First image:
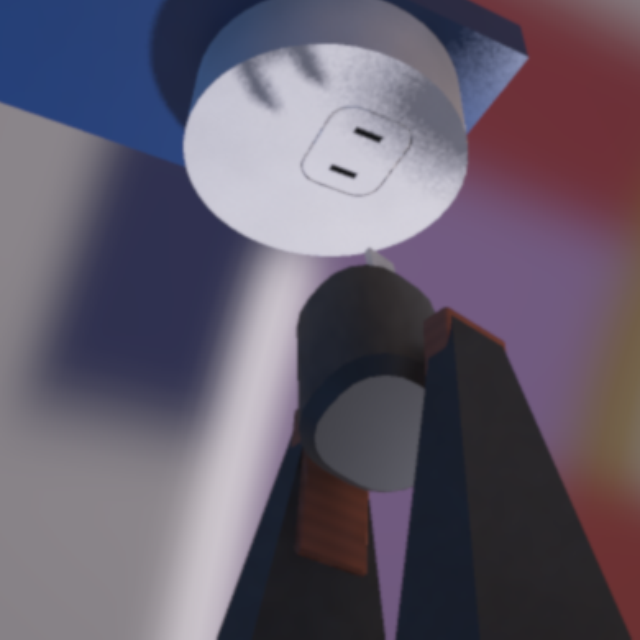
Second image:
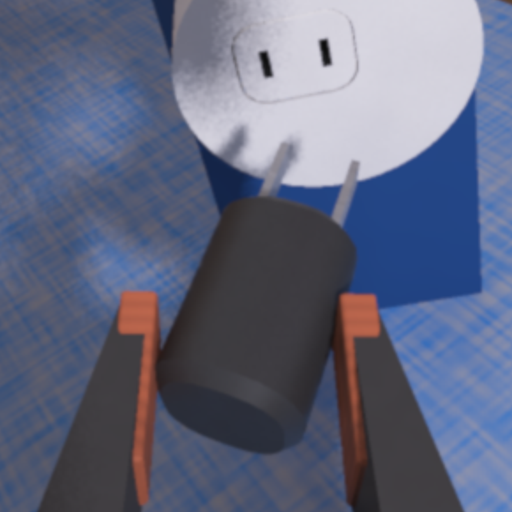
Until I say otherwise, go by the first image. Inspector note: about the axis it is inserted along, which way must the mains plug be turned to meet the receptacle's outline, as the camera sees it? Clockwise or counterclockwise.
counterclockwise
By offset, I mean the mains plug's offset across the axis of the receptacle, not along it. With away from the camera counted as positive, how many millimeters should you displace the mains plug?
-1.9 mm
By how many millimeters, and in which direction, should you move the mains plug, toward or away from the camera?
1.9 mm toward the camera
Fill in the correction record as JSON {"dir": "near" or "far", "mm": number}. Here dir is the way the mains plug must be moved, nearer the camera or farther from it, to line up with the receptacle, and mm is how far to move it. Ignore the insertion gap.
{"dir": "near", "mm": 1.9}
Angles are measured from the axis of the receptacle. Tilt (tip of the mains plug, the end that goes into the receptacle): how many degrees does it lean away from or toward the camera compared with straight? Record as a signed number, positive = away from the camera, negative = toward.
24°
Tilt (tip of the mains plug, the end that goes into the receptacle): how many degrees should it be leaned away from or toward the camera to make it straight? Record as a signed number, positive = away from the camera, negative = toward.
-24°
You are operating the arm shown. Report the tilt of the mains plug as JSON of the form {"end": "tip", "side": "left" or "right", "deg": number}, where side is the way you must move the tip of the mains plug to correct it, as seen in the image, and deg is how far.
{"end": "tip", "side": "right", "deg": 4}
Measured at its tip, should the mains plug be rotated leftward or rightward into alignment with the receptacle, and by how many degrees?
Rightward, 4°
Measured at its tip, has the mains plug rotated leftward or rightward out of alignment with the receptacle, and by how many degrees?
Leftward, 4°
